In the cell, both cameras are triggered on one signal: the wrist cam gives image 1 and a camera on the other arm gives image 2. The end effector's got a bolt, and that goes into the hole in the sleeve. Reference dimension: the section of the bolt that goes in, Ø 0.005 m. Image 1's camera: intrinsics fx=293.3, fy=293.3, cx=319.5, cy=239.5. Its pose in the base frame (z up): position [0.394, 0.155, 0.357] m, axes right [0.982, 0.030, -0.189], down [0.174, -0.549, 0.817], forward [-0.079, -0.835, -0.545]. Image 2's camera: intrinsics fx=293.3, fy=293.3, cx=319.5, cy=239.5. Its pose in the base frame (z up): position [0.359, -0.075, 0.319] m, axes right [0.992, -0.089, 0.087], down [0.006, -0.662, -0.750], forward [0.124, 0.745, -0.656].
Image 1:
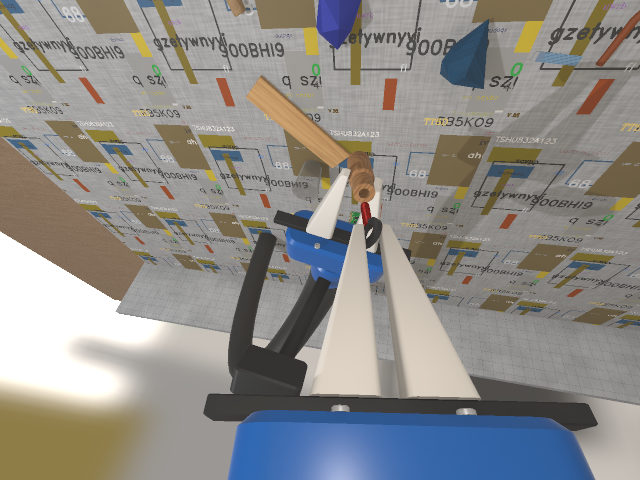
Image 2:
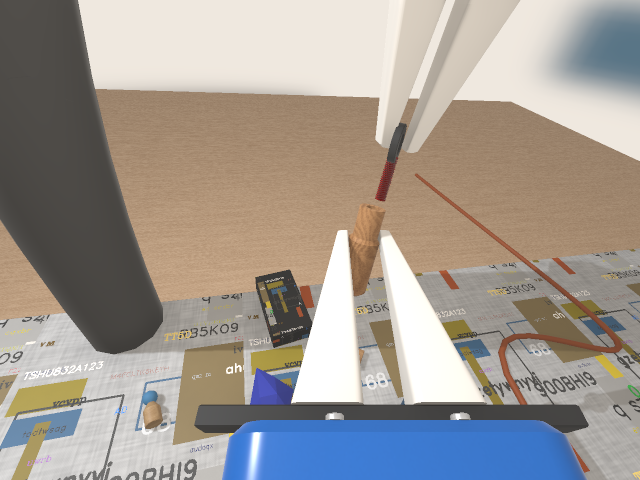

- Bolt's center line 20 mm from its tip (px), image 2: (393, 154)
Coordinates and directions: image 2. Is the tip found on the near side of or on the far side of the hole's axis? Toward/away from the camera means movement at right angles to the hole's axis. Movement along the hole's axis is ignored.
Near side
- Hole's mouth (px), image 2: (372, 207)
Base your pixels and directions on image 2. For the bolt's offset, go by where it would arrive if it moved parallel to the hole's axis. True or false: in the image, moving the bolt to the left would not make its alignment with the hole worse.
True
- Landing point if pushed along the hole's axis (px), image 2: (376, 210)
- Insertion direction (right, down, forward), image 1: [0.03, -0.62, 0.79]
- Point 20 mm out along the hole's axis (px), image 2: (384, 164)
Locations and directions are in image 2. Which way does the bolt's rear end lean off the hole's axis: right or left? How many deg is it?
1° right
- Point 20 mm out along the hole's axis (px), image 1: (367, 213)
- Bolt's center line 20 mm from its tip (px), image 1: (368, 227)
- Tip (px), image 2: (380, 199)
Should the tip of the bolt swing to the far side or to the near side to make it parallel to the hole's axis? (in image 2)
Near side
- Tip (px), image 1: (364, 205)
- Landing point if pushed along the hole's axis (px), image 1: (363, 200)
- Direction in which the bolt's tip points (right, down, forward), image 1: [0.02, -0.64, 0.77]
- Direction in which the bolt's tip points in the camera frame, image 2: [-0.21, 0.90, 0.39]
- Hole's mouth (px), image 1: (364, 193)
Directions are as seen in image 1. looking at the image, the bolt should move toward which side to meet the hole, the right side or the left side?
the right side
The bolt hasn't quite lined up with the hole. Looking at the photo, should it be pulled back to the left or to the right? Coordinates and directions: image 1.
It should be pulled back to the right.
